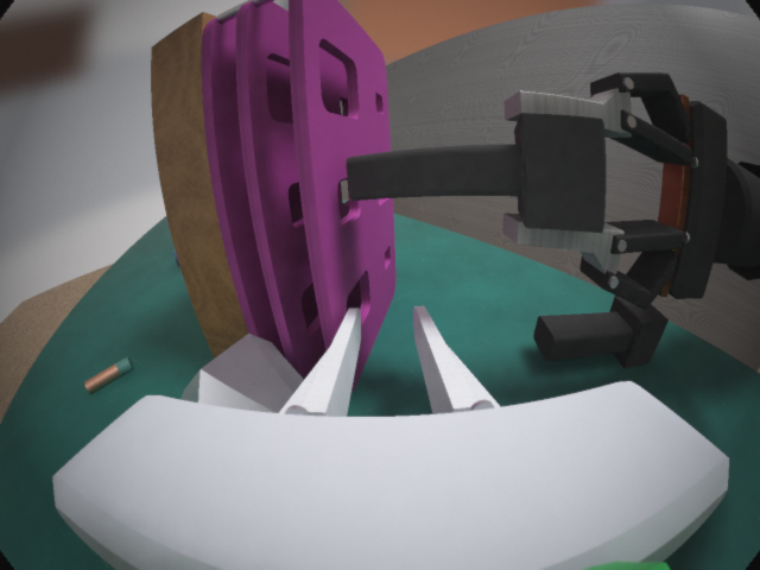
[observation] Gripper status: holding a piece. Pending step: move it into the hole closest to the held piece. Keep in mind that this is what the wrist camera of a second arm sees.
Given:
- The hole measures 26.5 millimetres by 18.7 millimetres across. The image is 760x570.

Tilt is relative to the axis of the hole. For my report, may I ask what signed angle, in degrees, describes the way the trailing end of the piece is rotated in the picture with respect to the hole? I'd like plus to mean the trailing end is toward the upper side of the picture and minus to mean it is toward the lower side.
+3°
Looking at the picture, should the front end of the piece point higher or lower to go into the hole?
higher
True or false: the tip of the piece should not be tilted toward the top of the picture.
False
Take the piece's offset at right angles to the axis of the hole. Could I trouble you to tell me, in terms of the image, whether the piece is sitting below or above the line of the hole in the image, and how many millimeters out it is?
Above, 9.5 mm
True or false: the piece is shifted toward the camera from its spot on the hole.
True
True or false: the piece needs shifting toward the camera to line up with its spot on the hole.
False
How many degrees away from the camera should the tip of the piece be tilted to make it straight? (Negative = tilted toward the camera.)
-10°
